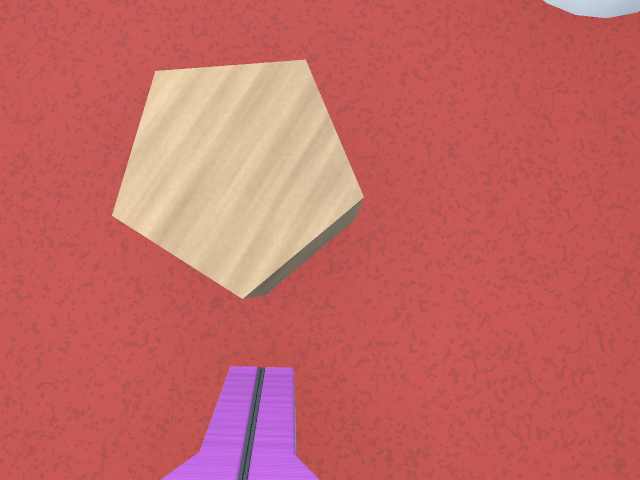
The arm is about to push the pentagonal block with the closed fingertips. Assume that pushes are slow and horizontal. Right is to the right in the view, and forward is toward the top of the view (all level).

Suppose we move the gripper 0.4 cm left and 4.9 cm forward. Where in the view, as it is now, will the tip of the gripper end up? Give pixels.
[252, 203]

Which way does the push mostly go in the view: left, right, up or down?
up

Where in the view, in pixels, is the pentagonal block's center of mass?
[249, 184]

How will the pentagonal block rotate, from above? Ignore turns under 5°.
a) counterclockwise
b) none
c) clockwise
b
